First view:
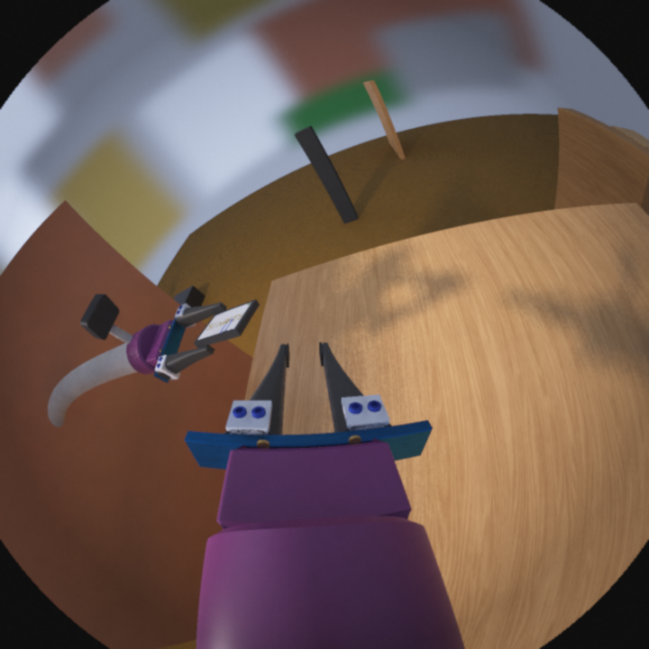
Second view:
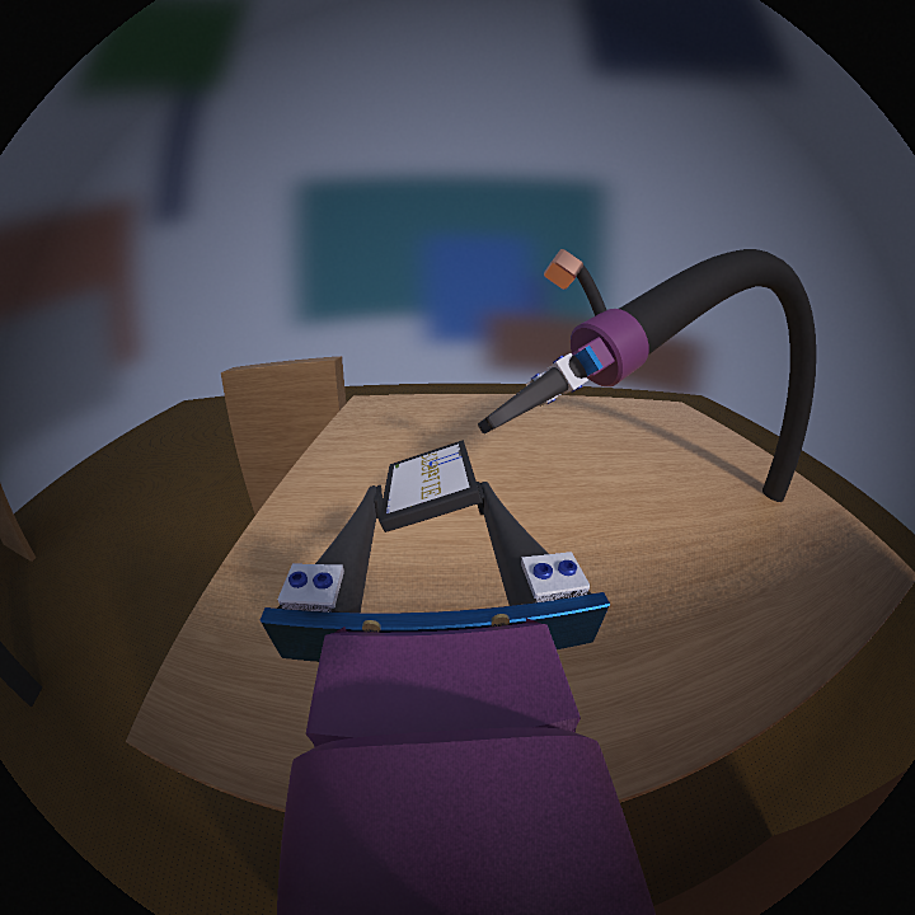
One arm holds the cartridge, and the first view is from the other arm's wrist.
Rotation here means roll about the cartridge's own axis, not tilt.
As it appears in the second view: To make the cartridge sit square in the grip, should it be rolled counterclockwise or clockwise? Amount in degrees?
Clockwise, 18°
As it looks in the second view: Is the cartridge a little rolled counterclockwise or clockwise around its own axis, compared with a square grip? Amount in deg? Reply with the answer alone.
Counterclockwise, 18°
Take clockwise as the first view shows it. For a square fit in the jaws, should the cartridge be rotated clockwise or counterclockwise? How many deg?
Counterclockwise, 18°
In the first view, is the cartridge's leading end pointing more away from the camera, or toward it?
Toward
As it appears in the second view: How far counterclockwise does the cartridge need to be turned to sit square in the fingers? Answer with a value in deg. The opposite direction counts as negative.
-18
